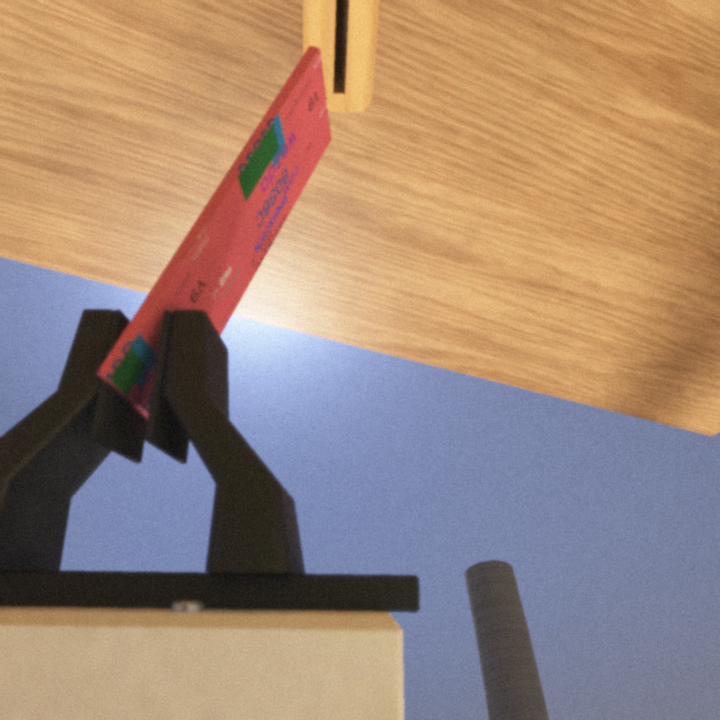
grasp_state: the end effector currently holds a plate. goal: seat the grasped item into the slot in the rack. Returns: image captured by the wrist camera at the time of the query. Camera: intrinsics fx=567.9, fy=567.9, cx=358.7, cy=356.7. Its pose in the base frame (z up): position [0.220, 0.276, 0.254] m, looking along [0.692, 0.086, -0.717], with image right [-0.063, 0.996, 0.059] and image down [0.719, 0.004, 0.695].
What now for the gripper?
Swing the plate's rear end 26 degrees to the right and 20 degrees nearer to the camera, pivoting on its tip. Twist it 4 degrees clockwise, as seen from its rear end. Shift the plate 7 mm to the right. Then slide it straight in.
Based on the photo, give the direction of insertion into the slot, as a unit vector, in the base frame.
[0.00, 0.00, -1.00]
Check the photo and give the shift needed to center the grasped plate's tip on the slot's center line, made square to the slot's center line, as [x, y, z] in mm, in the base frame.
[-0.4, 7.0, 0.0]
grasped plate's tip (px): [321, 95]
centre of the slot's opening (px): [340, 45]
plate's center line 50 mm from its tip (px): [241, 229]
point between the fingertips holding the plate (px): [161, 331]
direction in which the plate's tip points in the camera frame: [0.37, -0.84, 0.40]
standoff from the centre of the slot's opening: 46 mm
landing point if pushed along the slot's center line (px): [320, 46]
